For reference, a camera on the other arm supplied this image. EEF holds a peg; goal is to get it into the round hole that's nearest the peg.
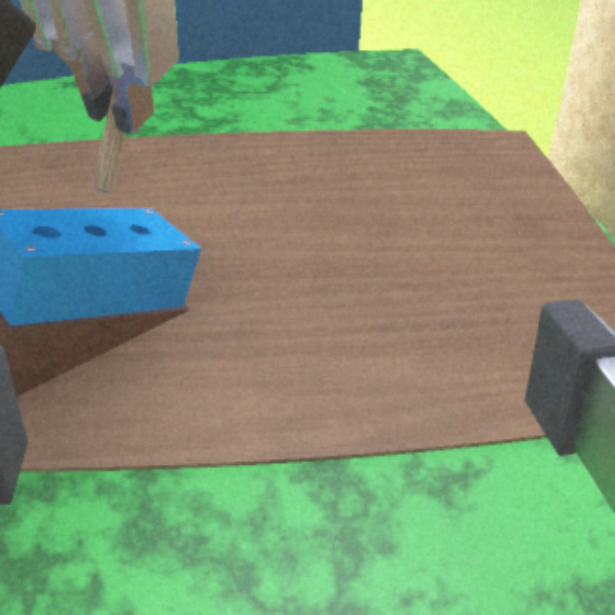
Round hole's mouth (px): (95, 230)
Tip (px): (102, 189)
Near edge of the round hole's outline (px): (94, 235)
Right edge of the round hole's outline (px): (107, 233)
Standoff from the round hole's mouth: 19.7 mm
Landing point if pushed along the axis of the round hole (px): (92, 228)
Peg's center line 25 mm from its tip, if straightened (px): (115, 138)
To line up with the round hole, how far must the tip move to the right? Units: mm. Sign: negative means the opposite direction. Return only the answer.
1.6
